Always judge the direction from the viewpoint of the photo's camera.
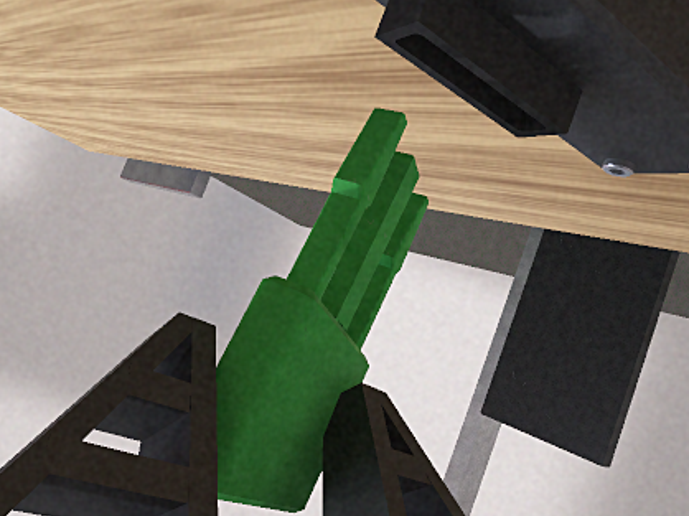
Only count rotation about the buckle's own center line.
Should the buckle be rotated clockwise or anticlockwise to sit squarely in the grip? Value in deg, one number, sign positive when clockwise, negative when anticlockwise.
-31

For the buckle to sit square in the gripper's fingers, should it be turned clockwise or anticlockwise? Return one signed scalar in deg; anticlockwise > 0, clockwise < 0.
31
